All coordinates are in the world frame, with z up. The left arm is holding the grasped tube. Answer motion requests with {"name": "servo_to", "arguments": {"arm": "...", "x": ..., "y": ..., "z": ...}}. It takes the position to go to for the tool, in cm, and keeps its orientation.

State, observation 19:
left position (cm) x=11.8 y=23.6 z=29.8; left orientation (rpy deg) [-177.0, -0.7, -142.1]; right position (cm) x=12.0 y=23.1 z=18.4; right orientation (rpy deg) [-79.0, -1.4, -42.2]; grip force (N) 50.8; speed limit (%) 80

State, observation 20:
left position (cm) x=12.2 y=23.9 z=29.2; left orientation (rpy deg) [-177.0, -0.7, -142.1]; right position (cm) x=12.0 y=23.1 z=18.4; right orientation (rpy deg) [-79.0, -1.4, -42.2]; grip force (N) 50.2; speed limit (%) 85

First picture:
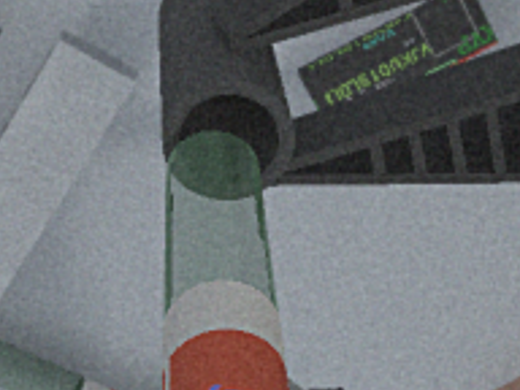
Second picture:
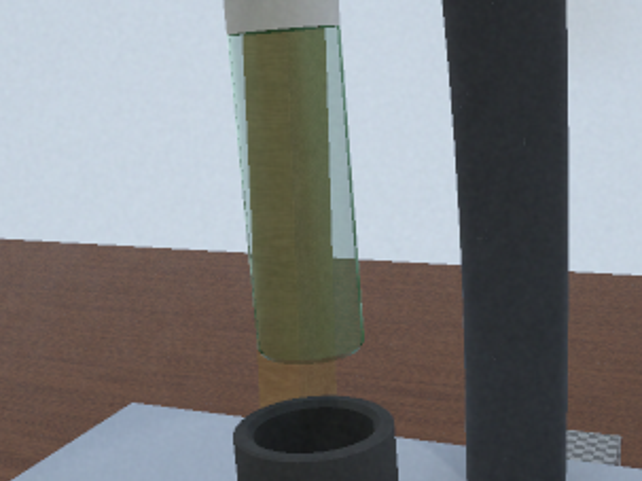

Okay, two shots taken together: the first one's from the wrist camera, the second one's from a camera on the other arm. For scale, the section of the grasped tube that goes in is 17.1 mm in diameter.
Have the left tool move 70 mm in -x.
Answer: {"name": "servo_to", "arguments": {"arm": "left", "x": 5.2, "y": 23.9, "z": 29.2}}
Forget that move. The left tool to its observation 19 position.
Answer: {"name": "servo_to", "arguments": {"arm": "left", "x": 11.8, "y": 23.6, "z": 29.8}}
